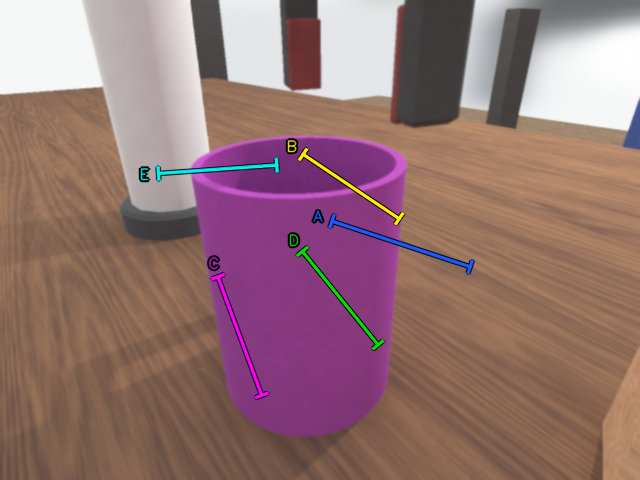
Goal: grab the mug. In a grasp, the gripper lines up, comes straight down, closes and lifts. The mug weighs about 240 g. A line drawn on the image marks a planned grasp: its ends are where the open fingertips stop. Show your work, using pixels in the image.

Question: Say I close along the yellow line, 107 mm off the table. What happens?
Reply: Open fingertips: (303, 154) and (399, 218)
Way in: clear.
Between the pads: nothing. They close 5 mm short of it.
Answer: The fingers miss it, and close on air.
